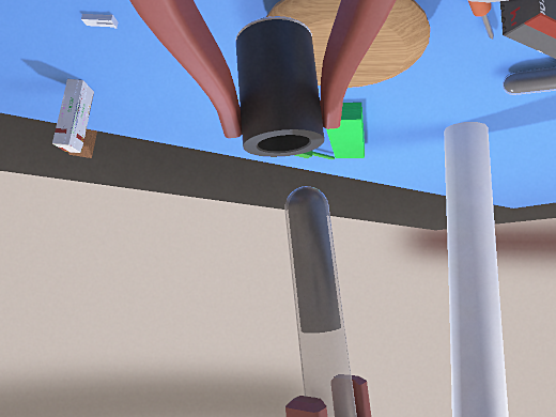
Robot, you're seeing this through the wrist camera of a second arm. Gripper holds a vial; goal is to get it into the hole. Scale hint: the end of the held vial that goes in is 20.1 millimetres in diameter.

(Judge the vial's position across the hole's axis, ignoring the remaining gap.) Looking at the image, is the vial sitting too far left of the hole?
No
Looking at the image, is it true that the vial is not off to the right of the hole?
No
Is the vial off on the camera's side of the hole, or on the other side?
the other side
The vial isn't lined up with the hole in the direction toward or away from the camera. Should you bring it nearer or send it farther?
Nearer
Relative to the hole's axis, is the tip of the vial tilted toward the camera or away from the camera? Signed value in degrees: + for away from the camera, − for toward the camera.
-0.2
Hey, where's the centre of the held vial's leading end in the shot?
[304, 187]
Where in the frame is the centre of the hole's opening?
[283, 144]
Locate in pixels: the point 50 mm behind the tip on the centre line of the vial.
[317, 300]
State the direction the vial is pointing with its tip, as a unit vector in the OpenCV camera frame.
[-0.11, -0.97, 0.22]
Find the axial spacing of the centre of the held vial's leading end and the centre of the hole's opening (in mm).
18 mm
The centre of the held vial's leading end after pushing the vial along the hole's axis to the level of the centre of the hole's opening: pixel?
[300, 149]
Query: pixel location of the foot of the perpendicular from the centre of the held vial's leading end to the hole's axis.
[287, 184]
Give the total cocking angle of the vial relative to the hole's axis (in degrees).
0.8°
